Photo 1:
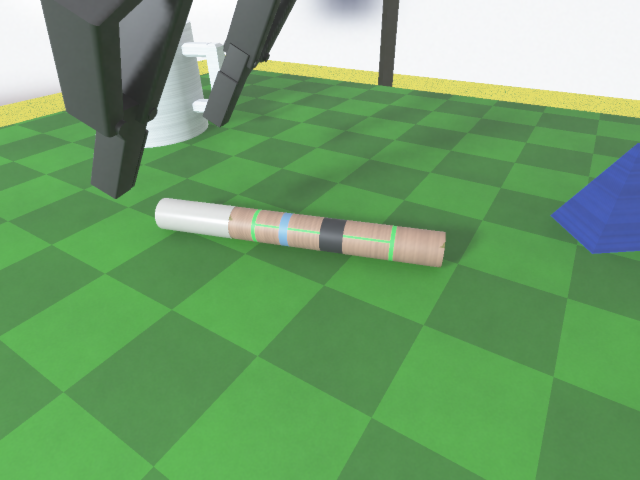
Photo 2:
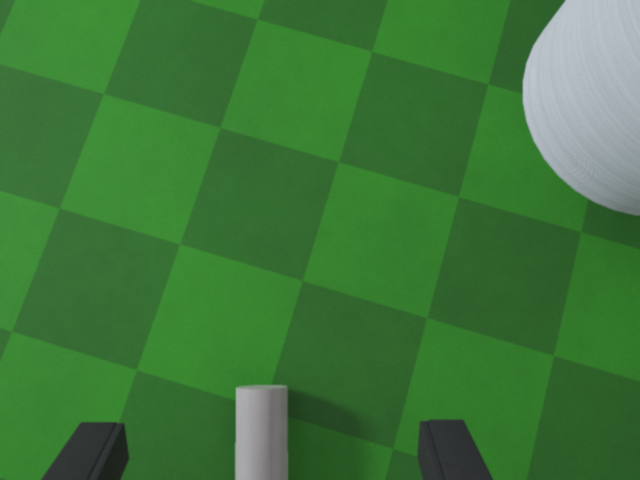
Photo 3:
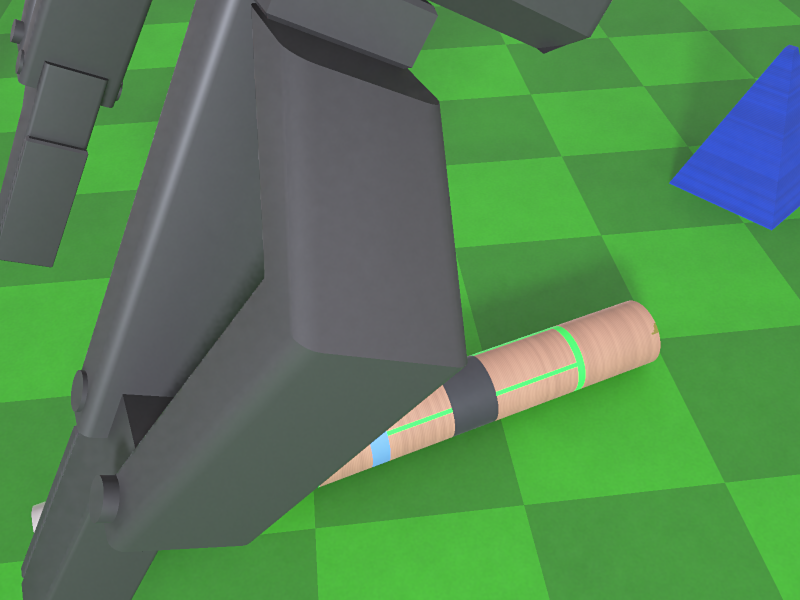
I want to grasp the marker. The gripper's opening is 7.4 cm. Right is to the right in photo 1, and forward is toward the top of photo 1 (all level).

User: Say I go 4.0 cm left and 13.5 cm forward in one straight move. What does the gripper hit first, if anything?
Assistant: The mug
